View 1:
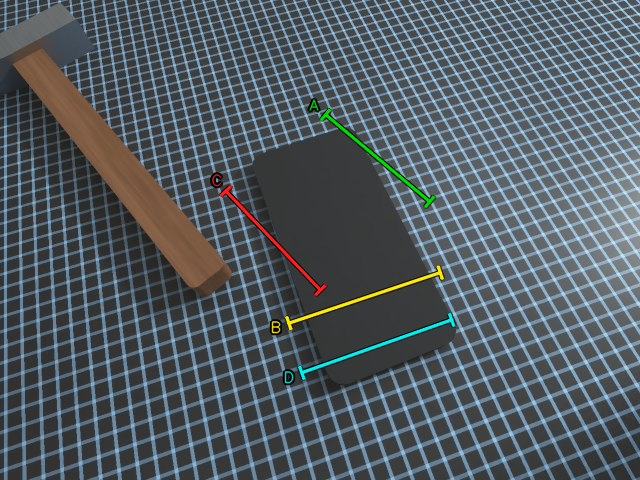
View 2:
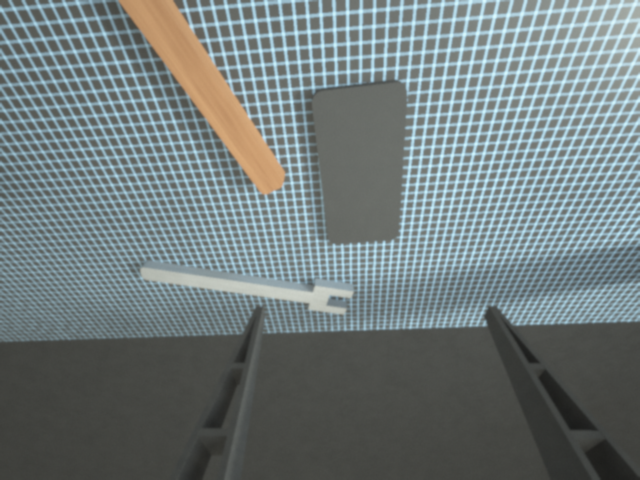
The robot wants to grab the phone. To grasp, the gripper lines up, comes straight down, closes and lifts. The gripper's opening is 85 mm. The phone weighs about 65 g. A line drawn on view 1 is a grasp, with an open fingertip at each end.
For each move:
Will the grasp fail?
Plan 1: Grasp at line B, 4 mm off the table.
No.
